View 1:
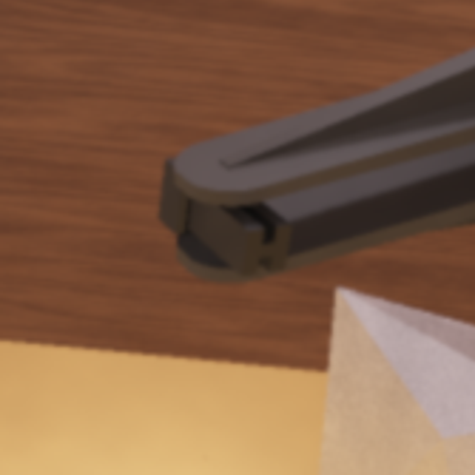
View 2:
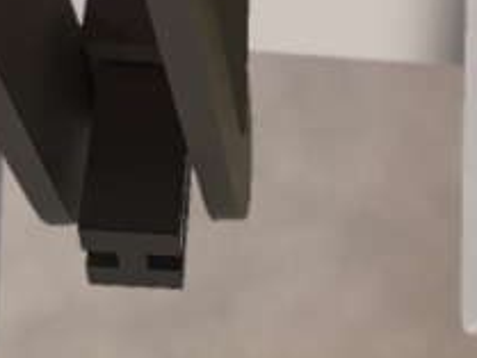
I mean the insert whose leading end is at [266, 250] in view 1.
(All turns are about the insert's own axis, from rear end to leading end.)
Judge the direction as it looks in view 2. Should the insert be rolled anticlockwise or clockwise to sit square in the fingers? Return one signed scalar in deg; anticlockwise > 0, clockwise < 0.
9
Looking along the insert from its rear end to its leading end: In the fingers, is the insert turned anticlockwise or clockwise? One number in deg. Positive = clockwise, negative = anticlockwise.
-9
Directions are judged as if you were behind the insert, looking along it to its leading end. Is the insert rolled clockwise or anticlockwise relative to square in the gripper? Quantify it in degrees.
Anticlockwise, 9 degrees
